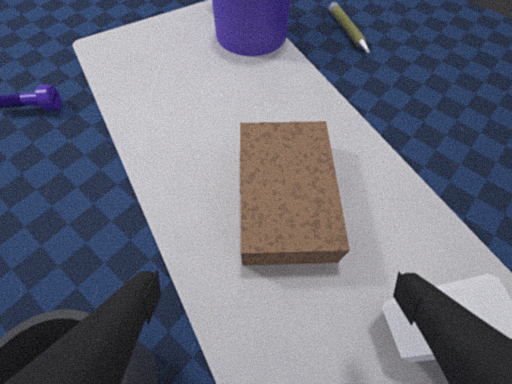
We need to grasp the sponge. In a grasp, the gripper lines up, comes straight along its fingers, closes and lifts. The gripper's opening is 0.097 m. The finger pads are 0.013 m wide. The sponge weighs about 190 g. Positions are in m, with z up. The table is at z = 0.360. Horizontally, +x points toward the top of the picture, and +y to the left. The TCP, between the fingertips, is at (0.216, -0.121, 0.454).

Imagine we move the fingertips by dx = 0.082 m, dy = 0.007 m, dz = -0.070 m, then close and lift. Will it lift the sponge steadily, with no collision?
No

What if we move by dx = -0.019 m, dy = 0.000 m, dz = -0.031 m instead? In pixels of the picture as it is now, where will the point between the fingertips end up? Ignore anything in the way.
(274, 337)

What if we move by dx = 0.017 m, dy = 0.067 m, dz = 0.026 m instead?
(96, 219)

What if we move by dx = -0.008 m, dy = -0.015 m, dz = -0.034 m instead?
(304, 312)
